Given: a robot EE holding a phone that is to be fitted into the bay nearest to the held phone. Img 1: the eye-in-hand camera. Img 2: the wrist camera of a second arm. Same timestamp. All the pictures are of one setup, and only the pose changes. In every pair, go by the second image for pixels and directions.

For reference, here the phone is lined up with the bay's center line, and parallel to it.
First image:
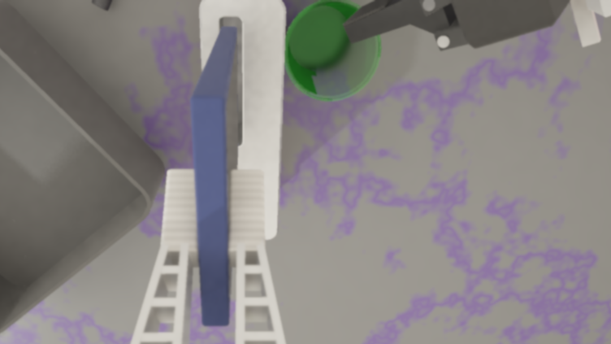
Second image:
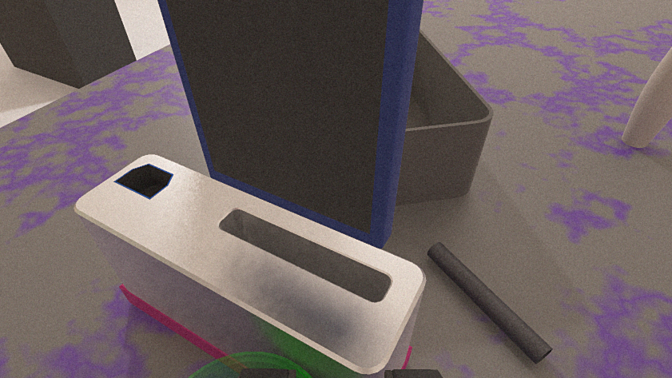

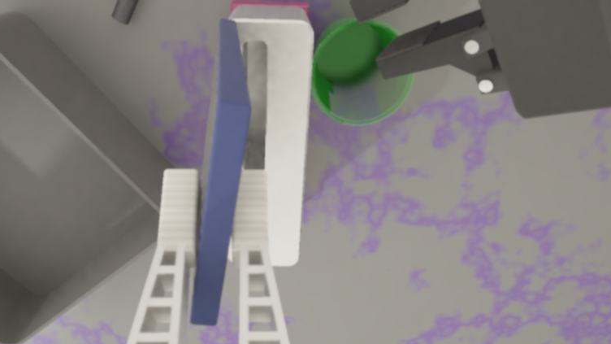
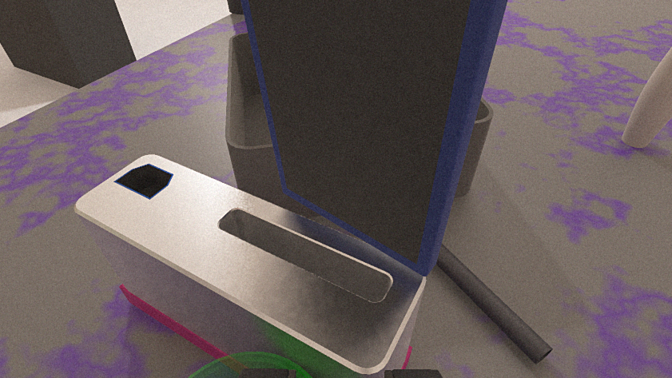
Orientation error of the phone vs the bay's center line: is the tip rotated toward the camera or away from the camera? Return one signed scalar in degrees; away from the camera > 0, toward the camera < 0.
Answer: 4.9
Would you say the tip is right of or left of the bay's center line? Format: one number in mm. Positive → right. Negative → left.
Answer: 19
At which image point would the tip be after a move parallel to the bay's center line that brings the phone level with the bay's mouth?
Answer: (352, 231)
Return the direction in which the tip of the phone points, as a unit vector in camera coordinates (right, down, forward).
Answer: [0.07, 0.65, 0.75]
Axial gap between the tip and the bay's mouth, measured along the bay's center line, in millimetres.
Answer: 4 mm
